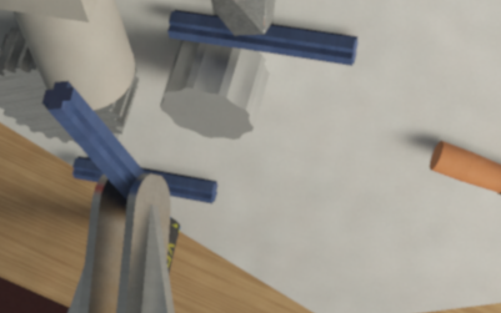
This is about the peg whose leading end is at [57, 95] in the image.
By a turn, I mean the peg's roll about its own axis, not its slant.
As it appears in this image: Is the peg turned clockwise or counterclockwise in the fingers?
Counterclockwise
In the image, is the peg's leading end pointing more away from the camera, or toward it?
Toward
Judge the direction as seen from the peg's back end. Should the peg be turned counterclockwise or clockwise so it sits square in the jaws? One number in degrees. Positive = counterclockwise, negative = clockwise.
6
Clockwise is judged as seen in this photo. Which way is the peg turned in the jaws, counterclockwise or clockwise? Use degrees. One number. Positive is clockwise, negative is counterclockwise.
-6
